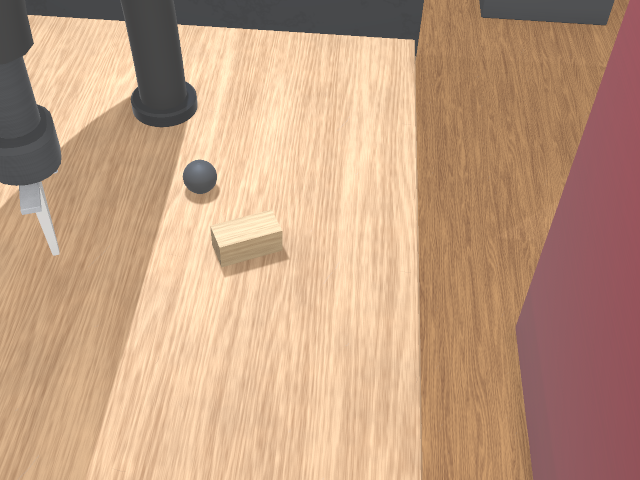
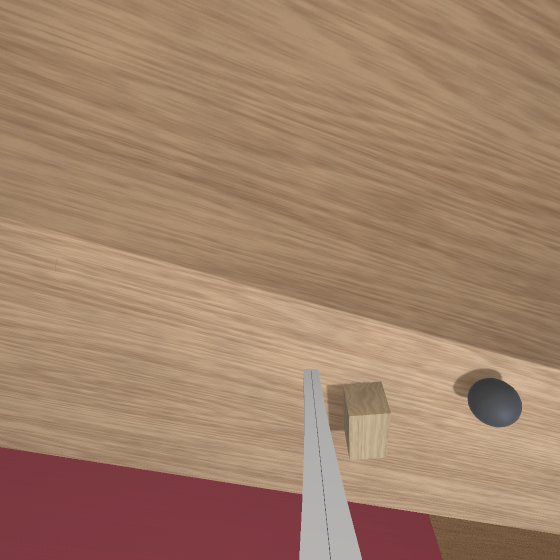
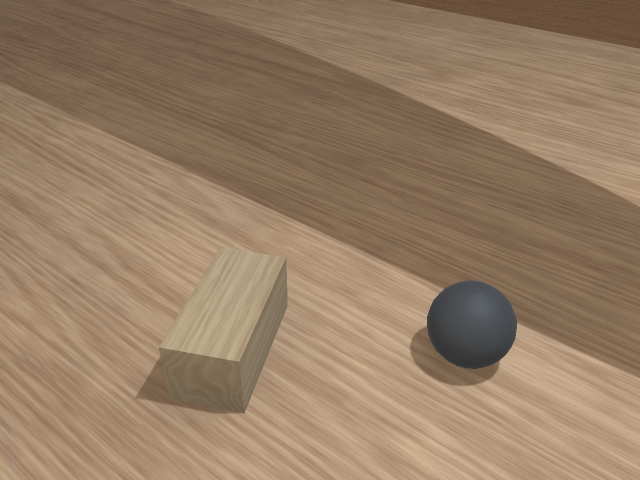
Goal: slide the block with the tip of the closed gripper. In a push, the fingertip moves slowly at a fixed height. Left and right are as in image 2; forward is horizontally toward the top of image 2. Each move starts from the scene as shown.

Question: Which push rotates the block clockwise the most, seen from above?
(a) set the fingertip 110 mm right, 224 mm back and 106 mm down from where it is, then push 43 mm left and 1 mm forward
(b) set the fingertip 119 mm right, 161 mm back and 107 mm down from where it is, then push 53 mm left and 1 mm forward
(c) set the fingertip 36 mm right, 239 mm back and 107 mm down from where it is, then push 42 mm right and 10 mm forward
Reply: (a)

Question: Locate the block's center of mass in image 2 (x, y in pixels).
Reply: [365, 421]

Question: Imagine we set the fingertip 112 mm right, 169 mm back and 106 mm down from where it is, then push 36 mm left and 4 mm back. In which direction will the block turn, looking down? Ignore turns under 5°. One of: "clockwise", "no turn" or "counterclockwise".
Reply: counterclockwise

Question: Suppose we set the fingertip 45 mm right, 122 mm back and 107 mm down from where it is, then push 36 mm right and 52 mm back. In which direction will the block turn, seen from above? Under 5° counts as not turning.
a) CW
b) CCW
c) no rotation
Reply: a

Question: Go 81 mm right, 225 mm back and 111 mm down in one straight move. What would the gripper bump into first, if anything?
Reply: The block
